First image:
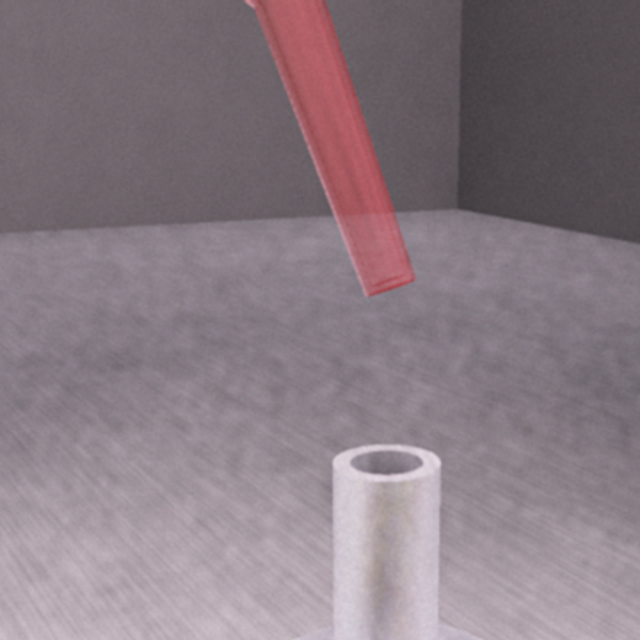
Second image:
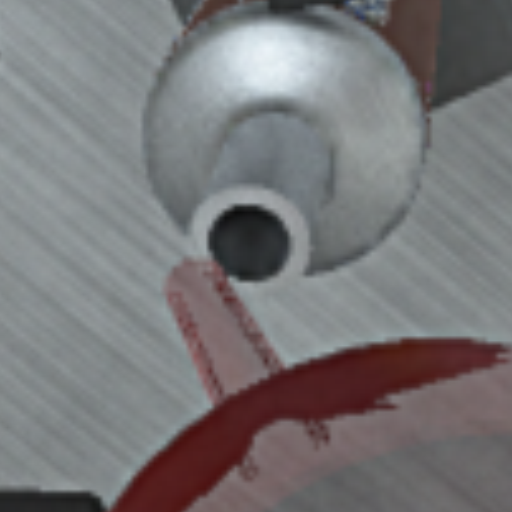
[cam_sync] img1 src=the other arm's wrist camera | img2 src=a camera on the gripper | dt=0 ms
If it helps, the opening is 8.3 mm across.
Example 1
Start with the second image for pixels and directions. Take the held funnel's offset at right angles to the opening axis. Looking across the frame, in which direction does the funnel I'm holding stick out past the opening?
To the left.
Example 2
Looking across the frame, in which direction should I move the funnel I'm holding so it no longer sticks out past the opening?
To the right.
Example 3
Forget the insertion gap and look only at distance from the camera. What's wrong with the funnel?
Too close to the camera.
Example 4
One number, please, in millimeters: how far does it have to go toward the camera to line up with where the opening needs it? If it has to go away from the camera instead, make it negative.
-4 mm
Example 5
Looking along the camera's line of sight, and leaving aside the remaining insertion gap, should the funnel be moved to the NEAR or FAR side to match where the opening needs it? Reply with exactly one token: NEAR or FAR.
FAR
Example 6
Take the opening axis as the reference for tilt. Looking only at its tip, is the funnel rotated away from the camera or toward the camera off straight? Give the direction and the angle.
Away from the camera, 7.5°
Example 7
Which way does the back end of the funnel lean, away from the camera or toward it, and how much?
Toward the camera, 7.5 degrees.
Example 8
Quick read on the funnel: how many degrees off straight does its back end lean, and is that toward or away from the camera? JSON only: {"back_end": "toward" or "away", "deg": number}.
{"back_end": "toward", "deg": 7.5}
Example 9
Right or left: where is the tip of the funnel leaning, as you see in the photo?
left
